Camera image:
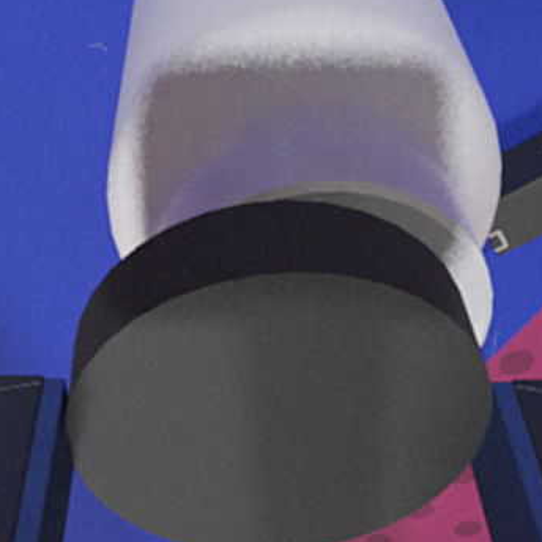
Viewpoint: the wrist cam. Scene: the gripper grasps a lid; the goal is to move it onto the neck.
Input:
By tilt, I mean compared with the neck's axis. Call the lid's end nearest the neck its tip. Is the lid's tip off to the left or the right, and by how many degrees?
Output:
The left, 1.9°

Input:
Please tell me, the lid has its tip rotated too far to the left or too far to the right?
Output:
Too far to the left.

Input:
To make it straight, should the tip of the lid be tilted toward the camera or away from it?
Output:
The tip should be tilted 1.5° away from the camera.

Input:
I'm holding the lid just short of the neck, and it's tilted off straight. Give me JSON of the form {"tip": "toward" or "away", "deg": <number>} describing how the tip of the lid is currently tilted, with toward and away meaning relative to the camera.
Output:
{"tip": "toward", "deg": 1.5}

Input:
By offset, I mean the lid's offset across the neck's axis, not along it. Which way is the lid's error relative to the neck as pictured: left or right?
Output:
Left

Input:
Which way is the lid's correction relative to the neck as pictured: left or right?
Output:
Right
